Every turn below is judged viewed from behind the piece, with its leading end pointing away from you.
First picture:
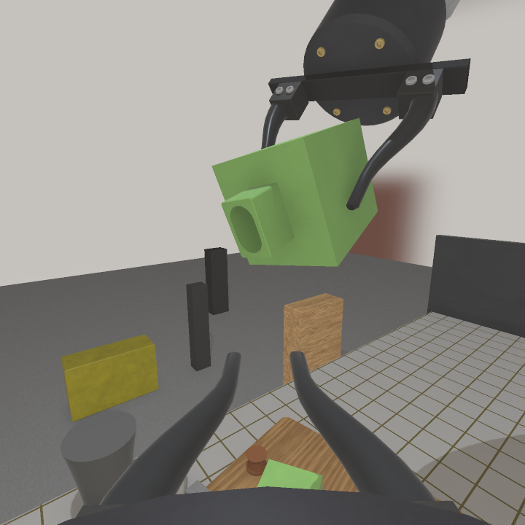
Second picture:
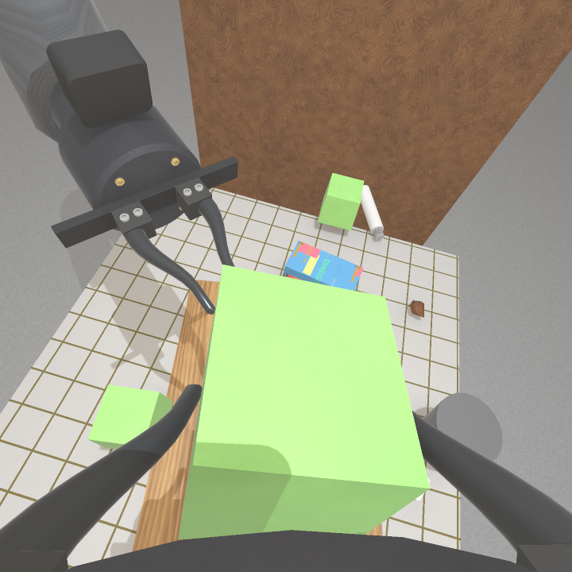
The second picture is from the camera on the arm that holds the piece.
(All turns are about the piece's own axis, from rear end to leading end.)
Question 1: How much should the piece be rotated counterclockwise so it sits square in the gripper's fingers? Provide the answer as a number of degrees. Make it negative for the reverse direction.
15

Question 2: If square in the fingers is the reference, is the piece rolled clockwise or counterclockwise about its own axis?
Clockwise
